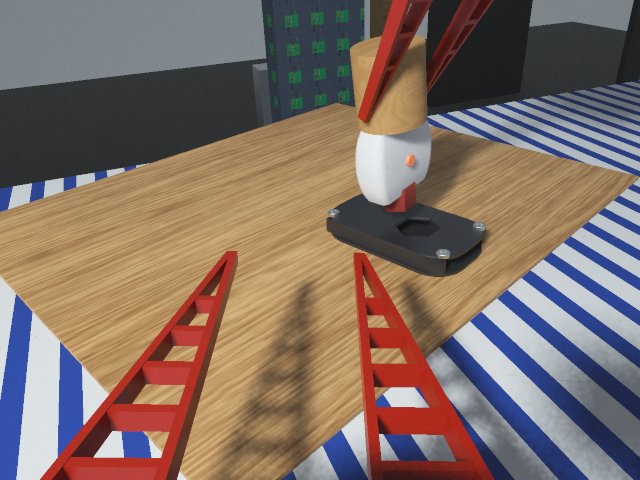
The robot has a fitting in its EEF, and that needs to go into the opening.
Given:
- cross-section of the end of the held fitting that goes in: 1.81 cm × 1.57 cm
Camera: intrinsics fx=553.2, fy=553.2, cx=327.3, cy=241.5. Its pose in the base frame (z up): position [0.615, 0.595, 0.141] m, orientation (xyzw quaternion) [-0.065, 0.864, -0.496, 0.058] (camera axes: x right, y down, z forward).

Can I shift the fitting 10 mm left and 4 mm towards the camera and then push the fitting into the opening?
No. That move goes the wrong way. Tilt the fitting's top 4.6° right and 4.3° away from the camera, pivoting on its lower end. Move the fitting 10 mm right and 4 mm towards the camera. Then push it straight in.

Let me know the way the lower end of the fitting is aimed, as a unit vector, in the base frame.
[-0.08, -0.08, -0.99]

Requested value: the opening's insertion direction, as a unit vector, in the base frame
[0.00, 0.00, -1.00]

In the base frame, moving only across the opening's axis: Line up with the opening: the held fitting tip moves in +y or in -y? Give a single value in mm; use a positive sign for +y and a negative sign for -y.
+4

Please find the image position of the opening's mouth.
[417, 226]

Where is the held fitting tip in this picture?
[397, 203]

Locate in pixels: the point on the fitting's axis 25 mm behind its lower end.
[394, 157]

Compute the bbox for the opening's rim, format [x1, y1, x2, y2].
[397, 217, 437, 235]

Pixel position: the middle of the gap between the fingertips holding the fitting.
[390, 109]

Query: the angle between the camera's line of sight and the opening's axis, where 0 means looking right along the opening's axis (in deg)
61.6

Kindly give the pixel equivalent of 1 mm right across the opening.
2.1

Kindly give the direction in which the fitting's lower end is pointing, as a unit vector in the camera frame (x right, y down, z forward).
[0.13, 0.83, 0.55]

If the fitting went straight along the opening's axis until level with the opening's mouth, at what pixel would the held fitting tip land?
[397, 221]
